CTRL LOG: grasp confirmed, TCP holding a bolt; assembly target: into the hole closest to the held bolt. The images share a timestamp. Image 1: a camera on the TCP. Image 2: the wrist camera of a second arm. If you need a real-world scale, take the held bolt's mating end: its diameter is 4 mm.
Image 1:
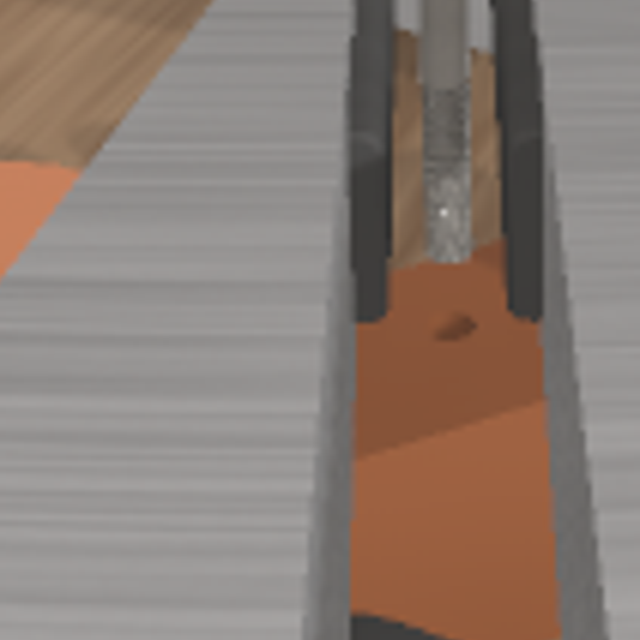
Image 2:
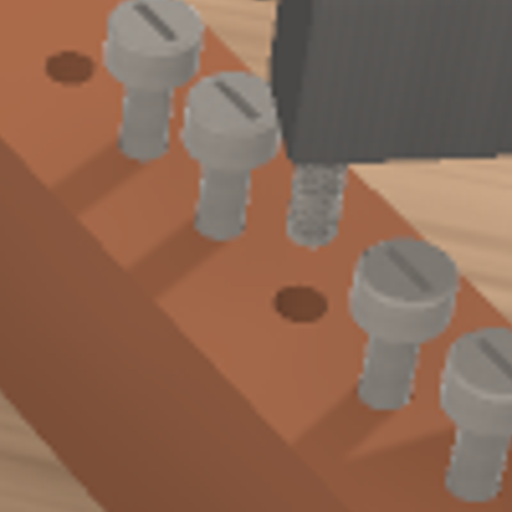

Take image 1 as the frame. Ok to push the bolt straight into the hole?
Yes. It's lined up and straight, so push it straight in.
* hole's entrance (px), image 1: (449,326)
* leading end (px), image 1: (449,252)
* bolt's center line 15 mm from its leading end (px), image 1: (445,97)
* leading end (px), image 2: (311,231)
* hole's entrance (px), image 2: (300,304)
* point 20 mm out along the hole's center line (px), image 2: (332,104)
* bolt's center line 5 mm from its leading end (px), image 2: (319,181)
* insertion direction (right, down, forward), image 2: [0.02, 0.61, 0.79]
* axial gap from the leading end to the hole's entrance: 7.6 mm
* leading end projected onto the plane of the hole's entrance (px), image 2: (299,303)
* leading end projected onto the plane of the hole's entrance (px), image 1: (450,325)
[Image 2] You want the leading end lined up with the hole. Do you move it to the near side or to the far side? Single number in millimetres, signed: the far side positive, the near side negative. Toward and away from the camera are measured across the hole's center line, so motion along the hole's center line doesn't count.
0.0
